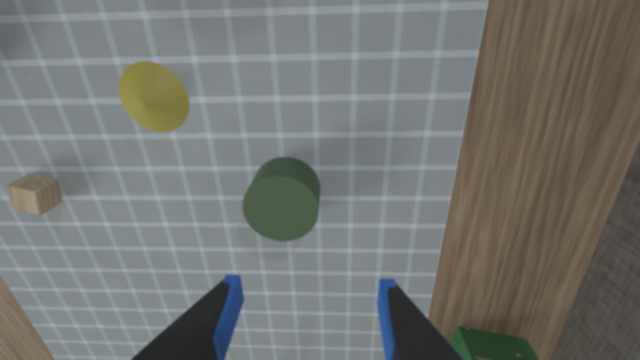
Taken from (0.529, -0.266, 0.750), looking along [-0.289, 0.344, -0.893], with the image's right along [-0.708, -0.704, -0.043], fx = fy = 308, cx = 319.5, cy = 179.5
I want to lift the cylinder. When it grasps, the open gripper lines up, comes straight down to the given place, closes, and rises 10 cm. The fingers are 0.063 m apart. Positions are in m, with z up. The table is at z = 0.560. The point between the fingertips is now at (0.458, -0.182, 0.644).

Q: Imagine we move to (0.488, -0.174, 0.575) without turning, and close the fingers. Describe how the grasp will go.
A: It's held firmly, and lifts cleanly.
